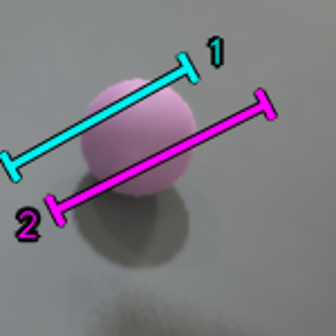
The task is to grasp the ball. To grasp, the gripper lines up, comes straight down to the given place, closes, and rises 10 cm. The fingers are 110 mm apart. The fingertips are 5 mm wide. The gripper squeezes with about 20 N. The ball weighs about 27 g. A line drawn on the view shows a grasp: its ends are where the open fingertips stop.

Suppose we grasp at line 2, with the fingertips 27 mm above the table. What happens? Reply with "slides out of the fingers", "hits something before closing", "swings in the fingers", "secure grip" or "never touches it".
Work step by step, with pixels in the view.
Open fingertips: [55, 210] and [265, 104]
Way in: clear.
The fingers overlap it by 11 mm from their tips.
They meet a corner or a slope.
That's too steep for friction to hold.
Answer: slides out of the fingers
